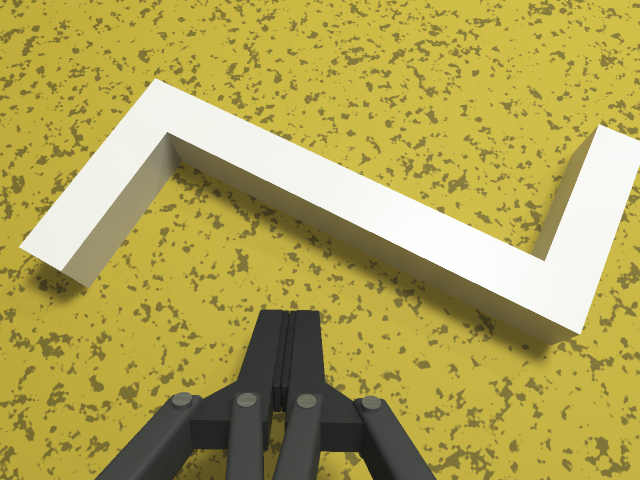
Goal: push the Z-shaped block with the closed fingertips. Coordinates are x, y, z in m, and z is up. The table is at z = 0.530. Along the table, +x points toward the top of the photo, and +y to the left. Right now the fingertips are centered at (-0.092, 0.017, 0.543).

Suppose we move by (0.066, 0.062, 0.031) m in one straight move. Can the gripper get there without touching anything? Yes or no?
Yes
